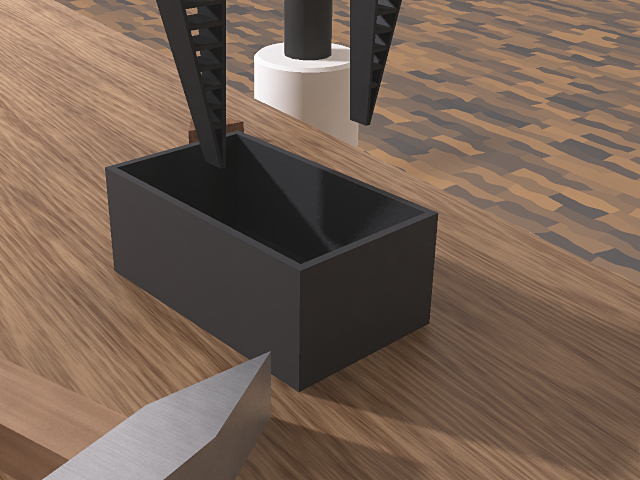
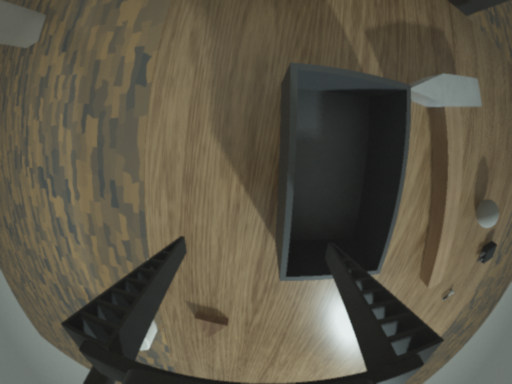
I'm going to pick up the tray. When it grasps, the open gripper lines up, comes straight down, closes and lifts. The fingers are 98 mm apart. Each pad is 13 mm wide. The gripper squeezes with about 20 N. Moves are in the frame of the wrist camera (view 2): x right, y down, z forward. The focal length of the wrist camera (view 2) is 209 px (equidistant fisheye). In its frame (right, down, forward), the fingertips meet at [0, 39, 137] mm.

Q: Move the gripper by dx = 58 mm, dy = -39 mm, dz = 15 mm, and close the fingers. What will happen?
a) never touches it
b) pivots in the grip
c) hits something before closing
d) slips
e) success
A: e

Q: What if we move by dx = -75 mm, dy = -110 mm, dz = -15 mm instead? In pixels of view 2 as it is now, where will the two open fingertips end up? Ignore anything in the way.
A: [100, 99] and [216, 84]

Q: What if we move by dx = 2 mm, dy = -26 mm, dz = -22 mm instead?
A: [176, 209] and [344, 216]

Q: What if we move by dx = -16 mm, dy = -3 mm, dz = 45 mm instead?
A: [185, 228] and [293, 234]

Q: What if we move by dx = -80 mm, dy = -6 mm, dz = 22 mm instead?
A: [114, 225] and [215, 236]
